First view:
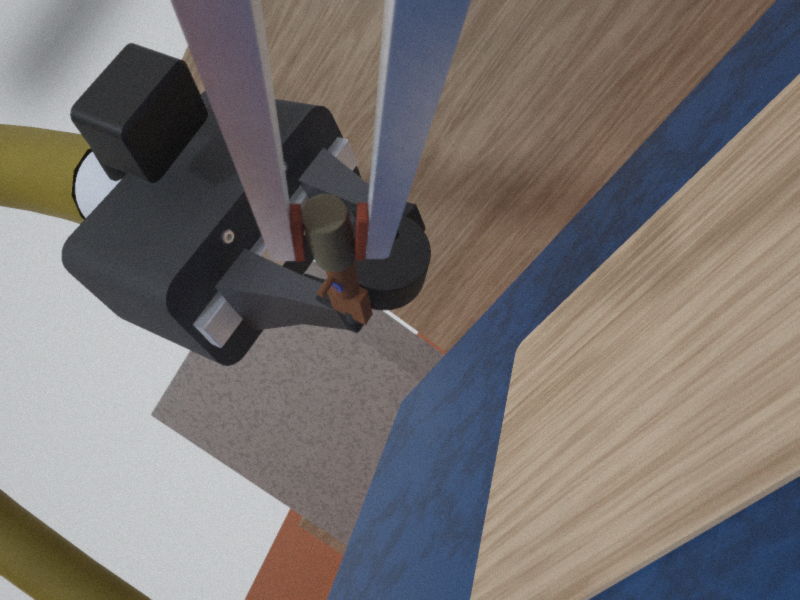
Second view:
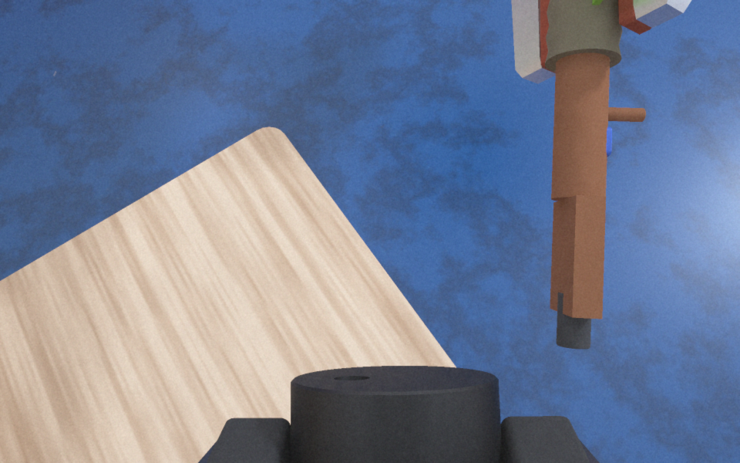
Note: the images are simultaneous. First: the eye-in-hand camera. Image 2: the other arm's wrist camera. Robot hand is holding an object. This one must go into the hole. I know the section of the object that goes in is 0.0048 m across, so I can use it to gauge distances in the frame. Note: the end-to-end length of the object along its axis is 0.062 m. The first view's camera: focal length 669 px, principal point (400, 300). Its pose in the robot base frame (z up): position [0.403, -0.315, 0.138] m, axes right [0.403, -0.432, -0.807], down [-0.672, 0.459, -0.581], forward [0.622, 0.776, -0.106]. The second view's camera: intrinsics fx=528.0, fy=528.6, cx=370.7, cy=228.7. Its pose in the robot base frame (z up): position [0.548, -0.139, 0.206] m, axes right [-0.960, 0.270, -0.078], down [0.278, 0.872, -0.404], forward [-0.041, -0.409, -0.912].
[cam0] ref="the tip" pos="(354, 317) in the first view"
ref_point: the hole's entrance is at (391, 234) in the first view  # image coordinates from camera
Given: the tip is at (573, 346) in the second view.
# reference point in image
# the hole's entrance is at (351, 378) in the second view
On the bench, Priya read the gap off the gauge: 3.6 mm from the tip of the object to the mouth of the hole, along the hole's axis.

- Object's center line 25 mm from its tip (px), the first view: (344, 283)
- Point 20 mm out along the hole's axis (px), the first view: (395, 201)
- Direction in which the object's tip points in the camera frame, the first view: [0.05, 0.39, 0.92]
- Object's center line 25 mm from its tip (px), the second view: (578, 180)
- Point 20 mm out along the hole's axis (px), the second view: (349, 238)
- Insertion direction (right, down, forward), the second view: [0.02, 0.99, -0.15]
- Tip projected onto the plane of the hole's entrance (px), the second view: (574, 370)
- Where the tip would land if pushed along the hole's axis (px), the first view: (354, 321)

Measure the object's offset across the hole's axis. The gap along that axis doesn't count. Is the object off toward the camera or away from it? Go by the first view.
toward

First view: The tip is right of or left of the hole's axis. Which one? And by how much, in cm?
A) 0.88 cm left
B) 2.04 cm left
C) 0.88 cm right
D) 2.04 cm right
A

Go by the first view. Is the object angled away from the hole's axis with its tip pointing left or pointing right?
Right

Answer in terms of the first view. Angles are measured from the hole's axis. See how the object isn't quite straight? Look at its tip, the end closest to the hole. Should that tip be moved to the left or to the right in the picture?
Left

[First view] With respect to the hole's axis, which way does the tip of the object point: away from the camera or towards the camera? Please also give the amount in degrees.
1 deg away

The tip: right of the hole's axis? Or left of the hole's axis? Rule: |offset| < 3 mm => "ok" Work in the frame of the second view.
Right
